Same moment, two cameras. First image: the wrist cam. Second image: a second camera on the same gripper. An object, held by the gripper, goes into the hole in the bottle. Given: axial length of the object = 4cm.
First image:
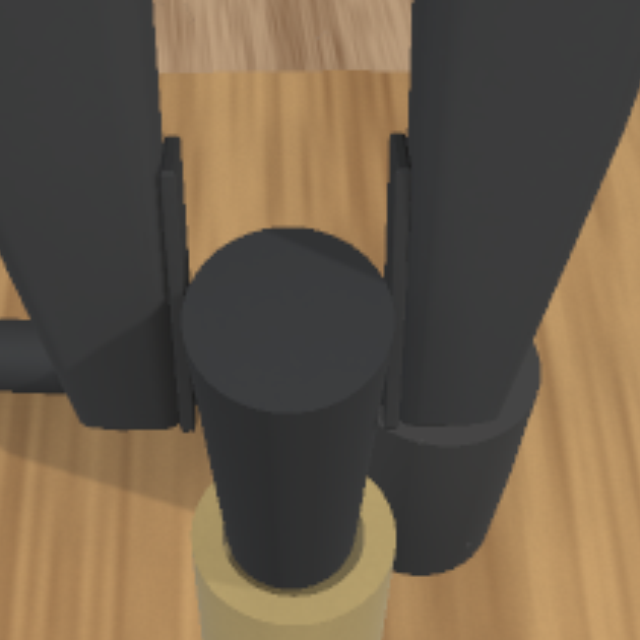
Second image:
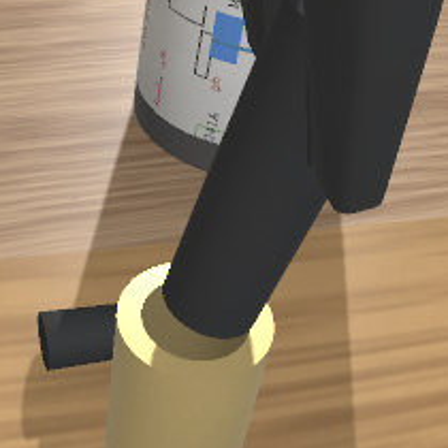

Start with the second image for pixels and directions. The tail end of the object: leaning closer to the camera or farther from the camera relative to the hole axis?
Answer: farther
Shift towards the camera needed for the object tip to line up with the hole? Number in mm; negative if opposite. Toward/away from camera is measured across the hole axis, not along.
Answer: 0.2
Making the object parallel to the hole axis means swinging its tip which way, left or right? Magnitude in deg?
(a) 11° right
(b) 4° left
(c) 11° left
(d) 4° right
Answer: a
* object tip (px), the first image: [291, 527]
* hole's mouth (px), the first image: [293, 533]
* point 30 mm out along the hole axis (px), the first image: [297, 324]
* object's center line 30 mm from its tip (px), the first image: [288, 382]
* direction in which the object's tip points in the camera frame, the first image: [0.02, 0.30, 0.95]
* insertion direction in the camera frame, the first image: [0.00, 0.49, 0.87]
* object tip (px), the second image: [210, 300]
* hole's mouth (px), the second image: [195, 318]
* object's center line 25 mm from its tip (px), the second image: [292, 133]
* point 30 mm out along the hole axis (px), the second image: [235, 113]
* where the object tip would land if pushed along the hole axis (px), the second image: [206, 318]
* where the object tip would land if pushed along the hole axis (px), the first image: [290, 545]
